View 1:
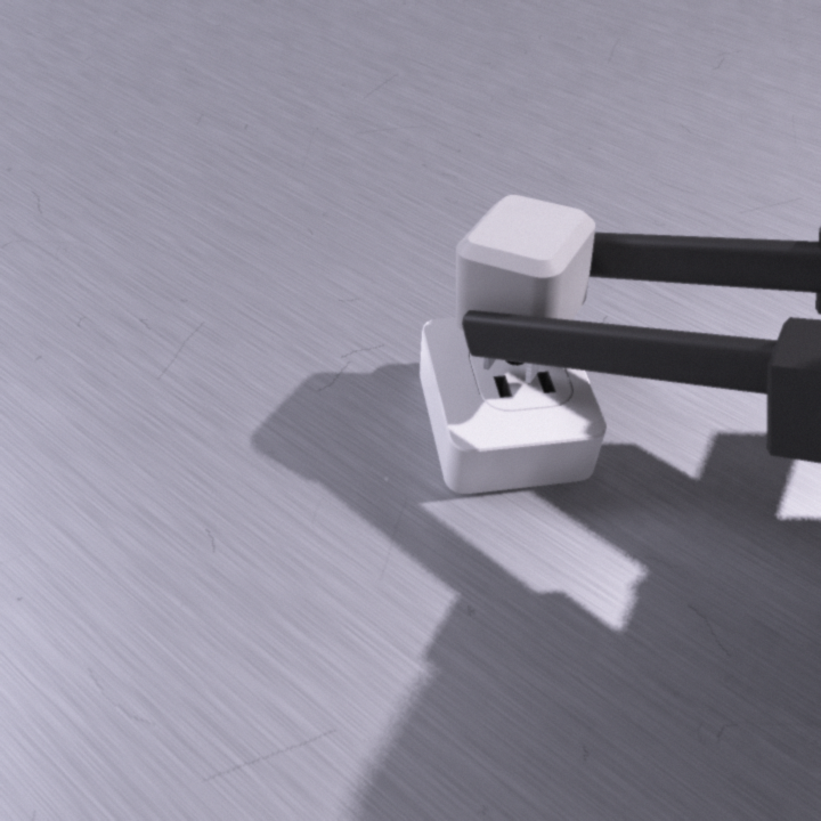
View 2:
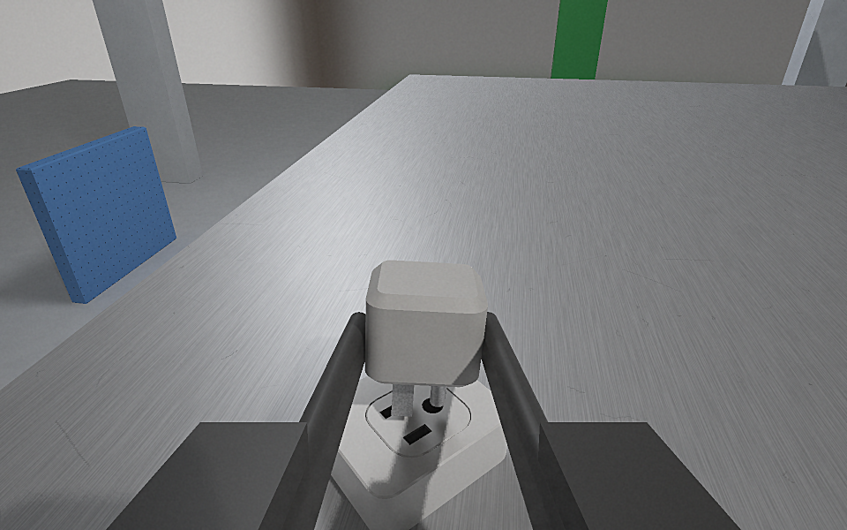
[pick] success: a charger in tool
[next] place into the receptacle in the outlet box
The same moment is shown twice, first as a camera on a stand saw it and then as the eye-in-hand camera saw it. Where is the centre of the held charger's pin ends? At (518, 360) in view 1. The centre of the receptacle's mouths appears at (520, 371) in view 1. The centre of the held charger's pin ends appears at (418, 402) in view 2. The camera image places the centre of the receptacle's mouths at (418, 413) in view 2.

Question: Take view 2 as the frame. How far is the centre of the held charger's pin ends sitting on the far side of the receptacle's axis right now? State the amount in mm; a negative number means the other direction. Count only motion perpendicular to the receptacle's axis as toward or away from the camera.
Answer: 1.1
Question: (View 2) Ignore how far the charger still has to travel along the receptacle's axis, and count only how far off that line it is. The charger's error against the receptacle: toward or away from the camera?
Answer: Away
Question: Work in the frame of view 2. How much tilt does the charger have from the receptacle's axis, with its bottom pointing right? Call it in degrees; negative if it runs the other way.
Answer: -4
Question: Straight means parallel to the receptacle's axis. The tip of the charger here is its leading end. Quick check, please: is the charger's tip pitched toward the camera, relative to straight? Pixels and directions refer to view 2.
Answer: Yes
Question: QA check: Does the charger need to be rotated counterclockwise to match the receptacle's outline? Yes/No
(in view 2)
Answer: Yes
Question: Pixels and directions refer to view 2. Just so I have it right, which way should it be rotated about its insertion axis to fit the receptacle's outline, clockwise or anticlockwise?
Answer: Anticlockwise
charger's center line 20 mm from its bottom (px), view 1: (522, 302)
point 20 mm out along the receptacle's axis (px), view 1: (529, 319)
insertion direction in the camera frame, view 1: [-0.03, 0.67, 0.75]
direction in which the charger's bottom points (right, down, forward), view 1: [0.03, 0.74, 0.67]
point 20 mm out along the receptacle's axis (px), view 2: (417, 365)
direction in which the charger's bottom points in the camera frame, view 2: [-0.06, 0.91, 0.40]
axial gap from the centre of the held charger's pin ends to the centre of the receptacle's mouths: 3.9 mm
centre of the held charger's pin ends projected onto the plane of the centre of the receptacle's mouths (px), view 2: (418, 411)
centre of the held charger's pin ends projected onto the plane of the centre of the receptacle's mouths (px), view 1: (516, 369)
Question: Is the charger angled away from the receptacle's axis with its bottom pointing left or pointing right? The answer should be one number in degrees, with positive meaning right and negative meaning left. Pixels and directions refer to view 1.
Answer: 5
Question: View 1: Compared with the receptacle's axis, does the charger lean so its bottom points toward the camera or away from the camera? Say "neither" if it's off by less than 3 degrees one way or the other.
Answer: toward
